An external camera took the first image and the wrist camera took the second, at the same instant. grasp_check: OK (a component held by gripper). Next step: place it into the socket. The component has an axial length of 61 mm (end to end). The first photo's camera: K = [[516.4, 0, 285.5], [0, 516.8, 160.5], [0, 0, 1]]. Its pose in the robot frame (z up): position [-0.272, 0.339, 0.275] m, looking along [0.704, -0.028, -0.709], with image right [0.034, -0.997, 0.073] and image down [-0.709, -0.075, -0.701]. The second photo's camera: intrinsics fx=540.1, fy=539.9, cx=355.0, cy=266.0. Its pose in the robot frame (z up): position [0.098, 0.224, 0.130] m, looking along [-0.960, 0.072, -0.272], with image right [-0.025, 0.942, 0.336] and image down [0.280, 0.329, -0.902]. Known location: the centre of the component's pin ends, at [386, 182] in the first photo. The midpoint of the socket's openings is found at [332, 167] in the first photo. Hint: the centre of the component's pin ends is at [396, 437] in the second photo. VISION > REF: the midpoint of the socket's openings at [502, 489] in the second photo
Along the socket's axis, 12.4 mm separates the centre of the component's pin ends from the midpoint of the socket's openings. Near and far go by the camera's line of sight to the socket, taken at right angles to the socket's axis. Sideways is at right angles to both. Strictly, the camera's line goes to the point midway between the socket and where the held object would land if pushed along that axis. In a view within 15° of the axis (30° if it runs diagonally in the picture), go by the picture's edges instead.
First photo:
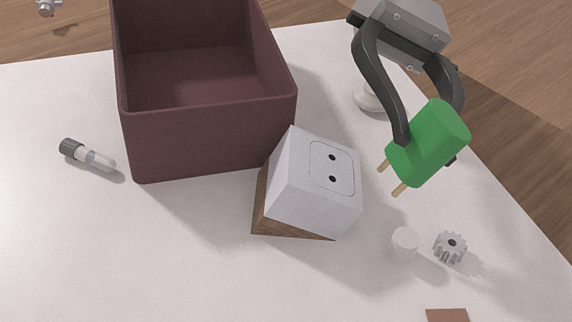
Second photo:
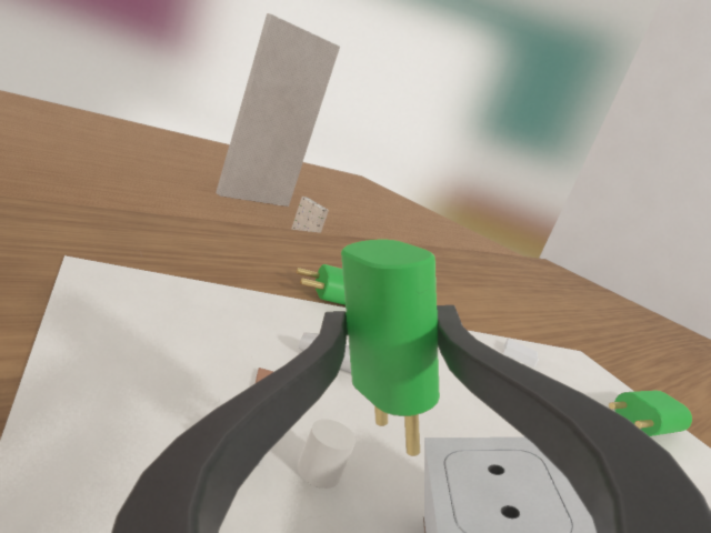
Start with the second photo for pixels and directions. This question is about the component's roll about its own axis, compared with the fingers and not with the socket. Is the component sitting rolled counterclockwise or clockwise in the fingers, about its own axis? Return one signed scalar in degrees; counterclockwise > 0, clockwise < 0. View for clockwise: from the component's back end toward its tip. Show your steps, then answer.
Across its tip, its midline runs from [391, 439] to [402, 435]
Square in the fingers, that would run from [390, 437] to [403, 437]
So it's rolled about 29° counterclockwise
Answer: 29
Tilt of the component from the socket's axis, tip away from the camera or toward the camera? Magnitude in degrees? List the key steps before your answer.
If it were straight, the component would be seen about 56° from end-on
It's seen about 56° from end-on
Its back end leans 56 - 56 = 0°
Answer: 0°
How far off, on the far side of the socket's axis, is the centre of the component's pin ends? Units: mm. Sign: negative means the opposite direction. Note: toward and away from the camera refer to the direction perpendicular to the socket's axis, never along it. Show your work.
The second photo: tip at [396, 437], socket at [502, 489]
The first photo: tip at [386, 182], socket at [332, 167]
Let g be the gap along the axis, d the offset away from the second photo's camera, and s the offset to the right in the second photo
s ≈ -32.4 mm
In the second photo it looks 10.4 mm out along the axis: 0.79 g + 0.61 d + 0.07 s = 10.4
In the first photo it looks 13.8 mm out along the axis: 0.79 g - 0.58 d - 0.21 s = 13.8
Solving: g = 12.4 mm, d = 4.8 mm
Answer: 4.8
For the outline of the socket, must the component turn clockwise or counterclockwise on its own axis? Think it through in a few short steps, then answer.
Across its tip, its midline runs from [391, 439] to [402, 435]
Matched to the socket, that would run from [390, 437] to [403, 437]
So it's rolled about 29° counterclockwise
Answer: clockwise
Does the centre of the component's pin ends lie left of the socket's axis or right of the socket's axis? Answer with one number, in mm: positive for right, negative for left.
-32.4
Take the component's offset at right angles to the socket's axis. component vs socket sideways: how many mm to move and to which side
32.4 mm, right
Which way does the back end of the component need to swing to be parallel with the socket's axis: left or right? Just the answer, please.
right
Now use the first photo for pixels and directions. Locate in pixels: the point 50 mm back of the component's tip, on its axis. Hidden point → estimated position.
[438, 131]
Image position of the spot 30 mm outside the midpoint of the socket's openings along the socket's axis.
[356, 137]
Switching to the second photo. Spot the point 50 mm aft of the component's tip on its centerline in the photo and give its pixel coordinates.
[387, 287]
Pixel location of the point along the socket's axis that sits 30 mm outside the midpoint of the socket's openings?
[507, 401]
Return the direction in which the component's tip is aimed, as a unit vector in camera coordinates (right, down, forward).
[0.07, 0.96, 0.27]
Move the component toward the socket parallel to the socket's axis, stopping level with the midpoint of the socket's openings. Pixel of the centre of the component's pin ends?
[397, 471]
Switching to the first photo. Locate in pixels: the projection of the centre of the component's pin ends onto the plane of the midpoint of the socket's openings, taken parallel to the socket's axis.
[375, 194]
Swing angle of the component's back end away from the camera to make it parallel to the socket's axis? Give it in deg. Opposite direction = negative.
-1
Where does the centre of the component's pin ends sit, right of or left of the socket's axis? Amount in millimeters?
right, 31.6 mm
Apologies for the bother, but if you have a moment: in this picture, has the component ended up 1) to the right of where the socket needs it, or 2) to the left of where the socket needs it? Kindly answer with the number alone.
1
